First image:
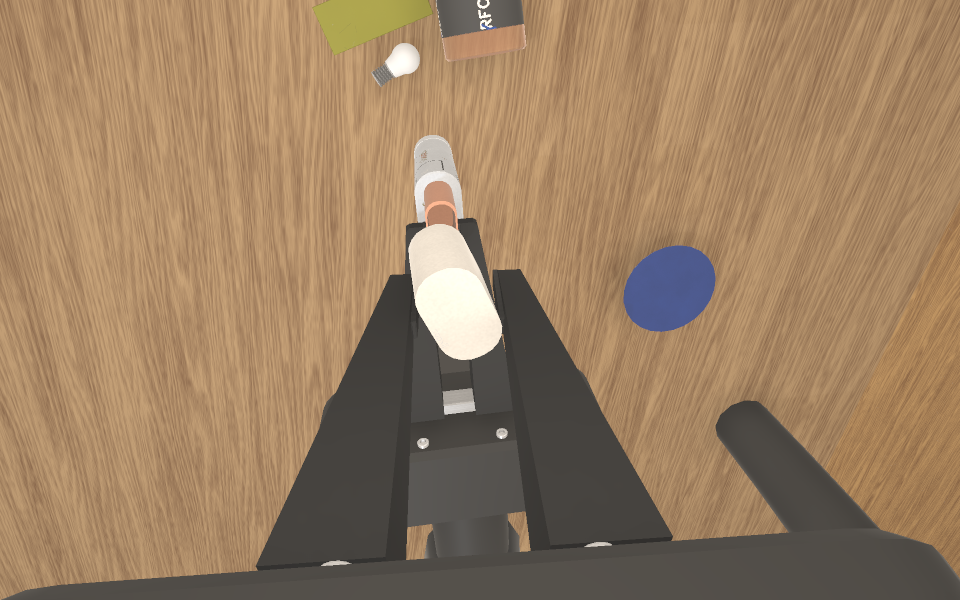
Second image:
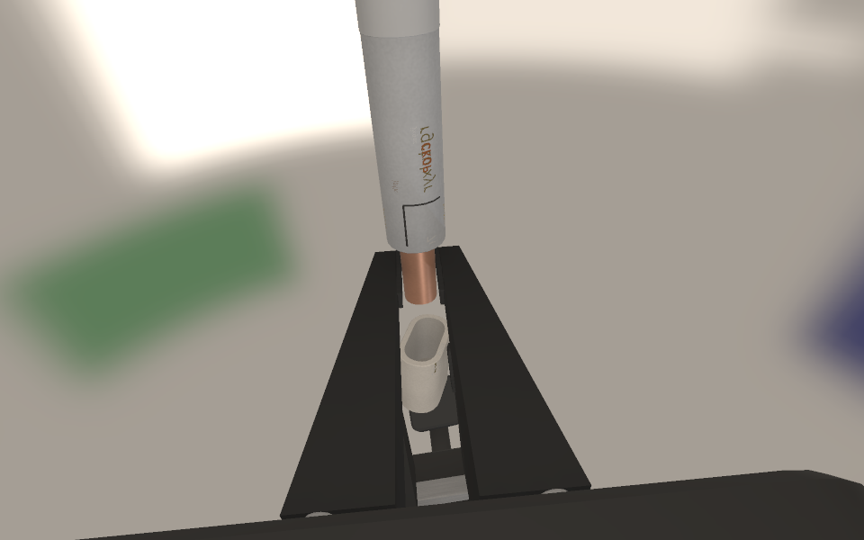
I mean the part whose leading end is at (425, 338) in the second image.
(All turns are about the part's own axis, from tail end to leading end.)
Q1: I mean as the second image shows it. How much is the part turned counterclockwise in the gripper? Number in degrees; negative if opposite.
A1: -22.9

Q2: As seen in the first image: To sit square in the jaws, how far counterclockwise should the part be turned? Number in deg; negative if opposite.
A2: -22.9

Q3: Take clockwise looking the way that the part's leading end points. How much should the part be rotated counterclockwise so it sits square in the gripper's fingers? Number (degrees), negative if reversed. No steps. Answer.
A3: -22.9

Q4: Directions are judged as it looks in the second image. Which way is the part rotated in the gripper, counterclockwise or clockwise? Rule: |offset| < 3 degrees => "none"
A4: Clockwise
